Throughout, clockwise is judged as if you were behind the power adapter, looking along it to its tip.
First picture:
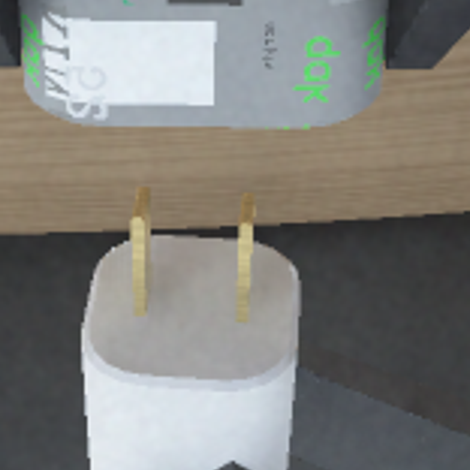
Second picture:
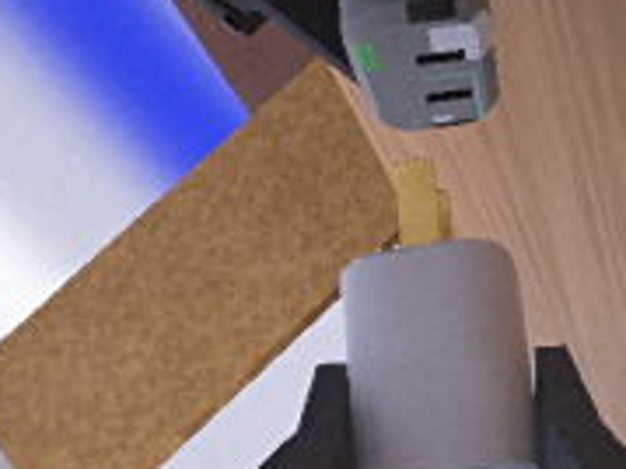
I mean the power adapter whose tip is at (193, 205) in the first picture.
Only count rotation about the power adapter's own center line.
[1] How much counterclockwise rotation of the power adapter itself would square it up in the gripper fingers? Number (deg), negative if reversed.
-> -10
